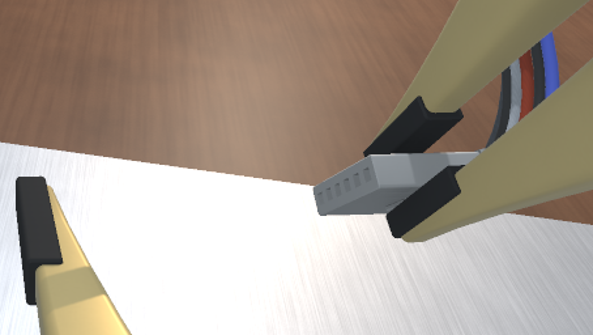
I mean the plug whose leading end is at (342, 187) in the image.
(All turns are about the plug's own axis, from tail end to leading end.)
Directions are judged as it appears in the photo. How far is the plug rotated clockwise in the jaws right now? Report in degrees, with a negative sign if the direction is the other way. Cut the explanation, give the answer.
+9

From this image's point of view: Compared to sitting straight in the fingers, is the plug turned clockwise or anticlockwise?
clockwise

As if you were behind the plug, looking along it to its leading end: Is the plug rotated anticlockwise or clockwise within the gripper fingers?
anticlockwise

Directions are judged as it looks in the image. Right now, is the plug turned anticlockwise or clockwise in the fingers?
clockwise
